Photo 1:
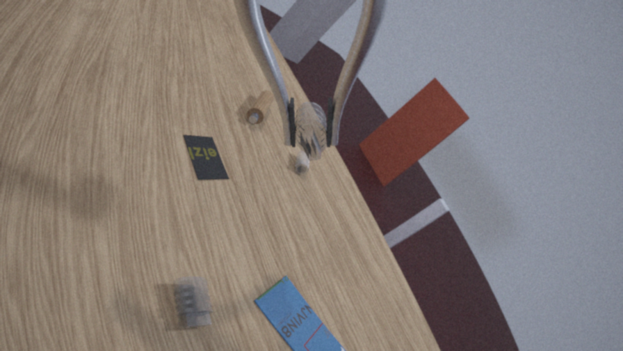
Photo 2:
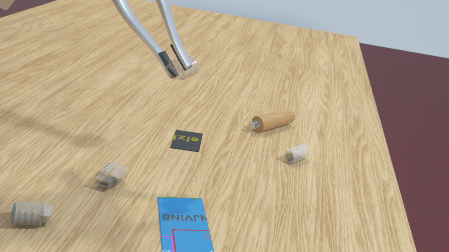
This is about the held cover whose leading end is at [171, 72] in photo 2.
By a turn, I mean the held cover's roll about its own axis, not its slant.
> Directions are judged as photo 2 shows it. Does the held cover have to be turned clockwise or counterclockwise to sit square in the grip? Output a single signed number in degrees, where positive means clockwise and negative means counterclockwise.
18

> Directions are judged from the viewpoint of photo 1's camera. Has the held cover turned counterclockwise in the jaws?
Yes

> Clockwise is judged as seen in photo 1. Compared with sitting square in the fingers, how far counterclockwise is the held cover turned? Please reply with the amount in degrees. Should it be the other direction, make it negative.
18
